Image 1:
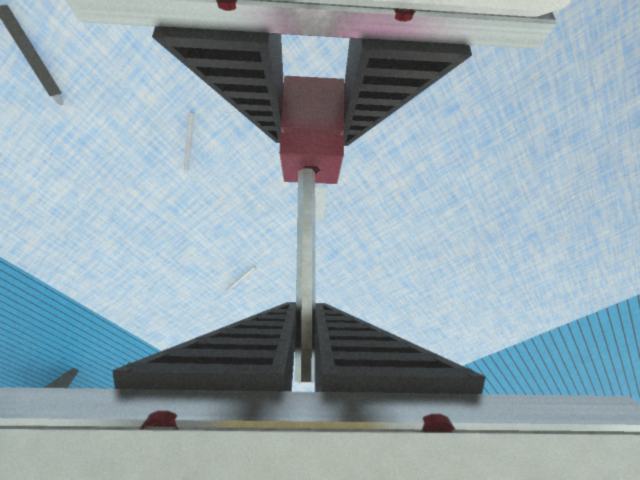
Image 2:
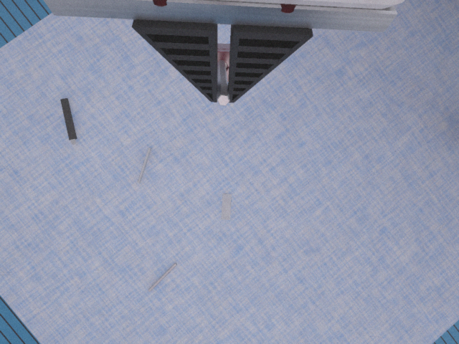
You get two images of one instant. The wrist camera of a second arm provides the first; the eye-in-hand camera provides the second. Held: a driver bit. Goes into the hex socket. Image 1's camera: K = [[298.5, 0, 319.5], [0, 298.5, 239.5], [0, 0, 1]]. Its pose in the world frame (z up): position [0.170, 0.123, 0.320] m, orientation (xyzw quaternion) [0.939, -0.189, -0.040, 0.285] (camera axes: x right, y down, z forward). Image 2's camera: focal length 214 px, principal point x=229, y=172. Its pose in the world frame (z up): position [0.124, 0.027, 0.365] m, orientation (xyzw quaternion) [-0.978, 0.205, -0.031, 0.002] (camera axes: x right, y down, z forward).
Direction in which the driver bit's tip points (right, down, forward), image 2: [-0.04, -0.64, 0.77]
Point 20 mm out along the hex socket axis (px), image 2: x=223, y=76
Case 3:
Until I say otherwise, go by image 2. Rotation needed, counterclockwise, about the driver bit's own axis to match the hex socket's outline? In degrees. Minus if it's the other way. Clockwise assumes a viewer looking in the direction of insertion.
+8
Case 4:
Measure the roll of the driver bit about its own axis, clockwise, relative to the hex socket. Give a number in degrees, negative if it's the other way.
+8
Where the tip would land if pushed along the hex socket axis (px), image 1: x=306, y=167
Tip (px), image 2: x=221, y=64
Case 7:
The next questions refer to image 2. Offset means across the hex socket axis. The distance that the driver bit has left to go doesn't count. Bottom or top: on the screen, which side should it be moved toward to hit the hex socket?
bottom
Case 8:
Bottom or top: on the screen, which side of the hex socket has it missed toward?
top
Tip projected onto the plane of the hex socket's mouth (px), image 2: x=221, y=63
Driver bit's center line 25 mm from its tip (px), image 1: x=306, y=247
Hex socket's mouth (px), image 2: x=223, y=67
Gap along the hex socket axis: 1 mm
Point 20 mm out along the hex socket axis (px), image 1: x=309, y=229
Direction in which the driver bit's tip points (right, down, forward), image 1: [-0.01, -0.96, 0.27]
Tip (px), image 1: x=306, y=171
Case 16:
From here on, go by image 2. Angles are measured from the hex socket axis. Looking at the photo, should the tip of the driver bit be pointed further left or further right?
It should be pointed further right.
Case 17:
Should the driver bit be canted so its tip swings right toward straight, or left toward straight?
Right
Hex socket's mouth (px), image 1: x=311, y=170
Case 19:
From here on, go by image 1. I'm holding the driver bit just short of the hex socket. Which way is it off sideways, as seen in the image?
Left.
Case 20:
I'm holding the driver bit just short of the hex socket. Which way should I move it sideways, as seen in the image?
Right.
